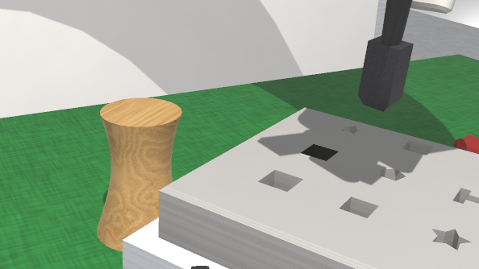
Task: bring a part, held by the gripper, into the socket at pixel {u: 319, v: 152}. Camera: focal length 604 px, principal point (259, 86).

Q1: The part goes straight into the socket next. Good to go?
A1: No. Tilt the part's tail end 4 deg to the left and 2 deg away from the viewer, pivoting on its tip. Turn it 4 deg anticlockwise, as seen from its tail end. Move the part 17.0 mm to the left and 24.9 mm away from the viewer. Then slide it straight in.
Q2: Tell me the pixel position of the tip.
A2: (378, 105)
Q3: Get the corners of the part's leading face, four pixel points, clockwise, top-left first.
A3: (363, 104), (373, 99), (393, 106), (383, 111)
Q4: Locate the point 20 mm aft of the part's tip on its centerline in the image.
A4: (391, 42)
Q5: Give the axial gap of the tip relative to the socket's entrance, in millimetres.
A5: 29.0
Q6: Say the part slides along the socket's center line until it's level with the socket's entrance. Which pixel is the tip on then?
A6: (366, 191)
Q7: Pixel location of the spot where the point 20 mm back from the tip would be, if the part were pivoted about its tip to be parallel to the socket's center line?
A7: (386, 40)
